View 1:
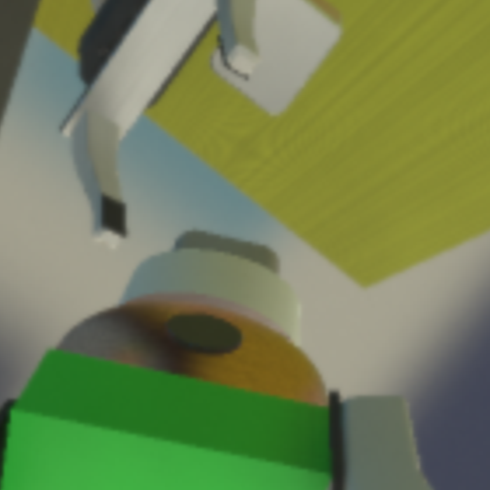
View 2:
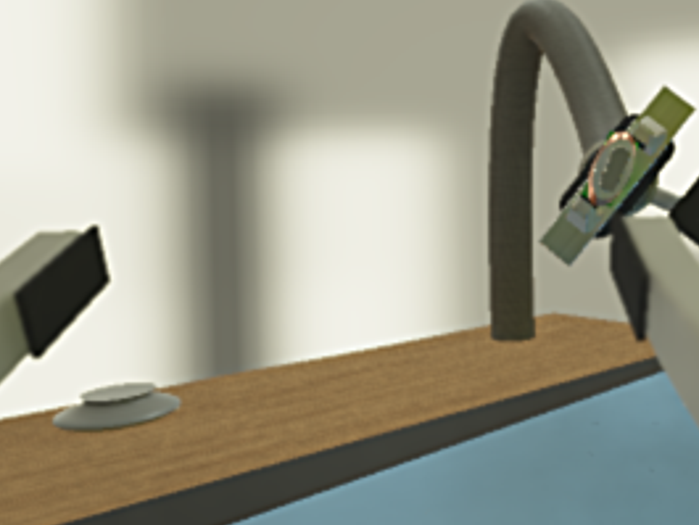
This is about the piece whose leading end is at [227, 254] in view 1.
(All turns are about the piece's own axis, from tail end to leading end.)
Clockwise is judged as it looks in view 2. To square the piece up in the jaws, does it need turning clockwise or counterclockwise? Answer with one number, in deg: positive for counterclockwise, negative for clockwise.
-15
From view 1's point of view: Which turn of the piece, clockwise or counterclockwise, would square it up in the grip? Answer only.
counterclockwise
